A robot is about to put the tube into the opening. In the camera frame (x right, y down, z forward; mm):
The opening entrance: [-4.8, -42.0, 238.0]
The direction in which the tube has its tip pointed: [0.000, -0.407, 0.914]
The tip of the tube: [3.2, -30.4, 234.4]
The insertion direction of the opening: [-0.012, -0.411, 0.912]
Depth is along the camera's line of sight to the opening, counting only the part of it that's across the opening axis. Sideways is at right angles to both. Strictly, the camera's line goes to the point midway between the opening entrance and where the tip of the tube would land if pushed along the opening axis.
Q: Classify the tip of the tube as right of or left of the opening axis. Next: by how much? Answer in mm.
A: 7.6 mm right

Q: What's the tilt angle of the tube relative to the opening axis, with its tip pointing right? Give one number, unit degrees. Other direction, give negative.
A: 1

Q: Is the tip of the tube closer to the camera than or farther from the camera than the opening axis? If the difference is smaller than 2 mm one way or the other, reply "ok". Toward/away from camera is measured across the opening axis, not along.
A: Farther

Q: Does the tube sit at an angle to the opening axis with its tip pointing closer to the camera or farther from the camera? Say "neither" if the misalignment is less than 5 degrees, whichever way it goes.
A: neither
